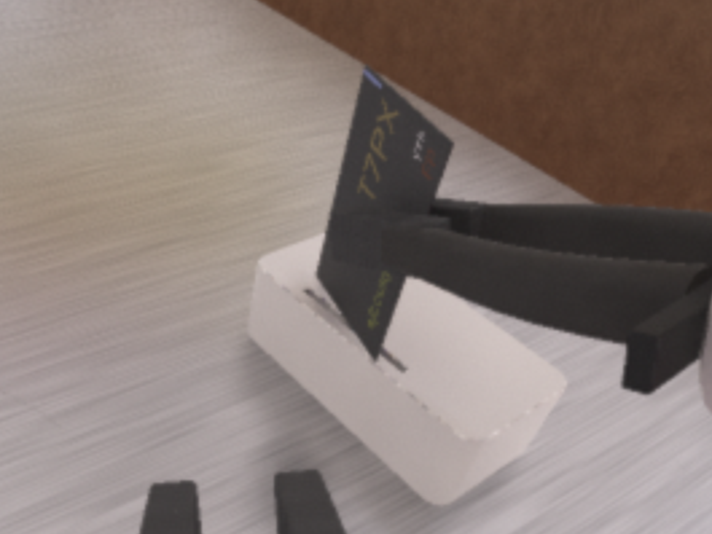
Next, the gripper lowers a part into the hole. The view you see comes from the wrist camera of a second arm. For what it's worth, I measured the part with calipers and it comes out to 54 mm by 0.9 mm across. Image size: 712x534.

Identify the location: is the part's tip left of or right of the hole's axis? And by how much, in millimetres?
left, 4.9 mm
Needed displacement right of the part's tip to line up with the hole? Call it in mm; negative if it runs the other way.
4.9
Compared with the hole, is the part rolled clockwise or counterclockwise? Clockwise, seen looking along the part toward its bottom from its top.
clockwise
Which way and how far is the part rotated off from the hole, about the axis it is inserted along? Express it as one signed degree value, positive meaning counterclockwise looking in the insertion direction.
-17.4°
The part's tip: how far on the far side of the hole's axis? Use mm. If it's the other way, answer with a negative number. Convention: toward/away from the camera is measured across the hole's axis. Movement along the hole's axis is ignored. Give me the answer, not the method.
3.4
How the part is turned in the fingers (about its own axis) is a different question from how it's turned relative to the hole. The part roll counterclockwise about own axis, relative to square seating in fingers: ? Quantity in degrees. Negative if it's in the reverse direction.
-17.4
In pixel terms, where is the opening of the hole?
[353, 327]
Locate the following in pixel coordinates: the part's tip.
[344, 316]
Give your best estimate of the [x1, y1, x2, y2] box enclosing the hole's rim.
[304, 288, 408, 372]
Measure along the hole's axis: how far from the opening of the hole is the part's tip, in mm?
1.5 mm
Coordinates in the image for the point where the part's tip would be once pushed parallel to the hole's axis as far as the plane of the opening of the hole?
[343, 319]
